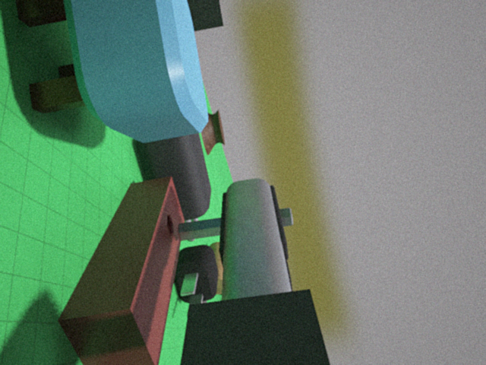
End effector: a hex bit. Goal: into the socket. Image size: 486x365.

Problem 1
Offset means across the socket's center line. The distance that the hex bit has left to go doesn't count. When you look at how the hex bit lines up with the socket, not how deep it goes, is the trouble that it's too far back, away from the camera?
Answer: Yes

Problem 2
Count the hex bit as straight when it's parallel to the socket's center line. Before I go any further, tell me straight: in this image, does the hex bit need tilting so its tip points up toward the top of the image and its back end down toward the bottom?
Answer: No

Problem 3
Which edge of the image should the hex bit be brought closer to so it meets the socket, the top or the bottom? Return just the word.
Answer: top

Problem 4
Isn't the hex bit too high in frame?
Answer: No
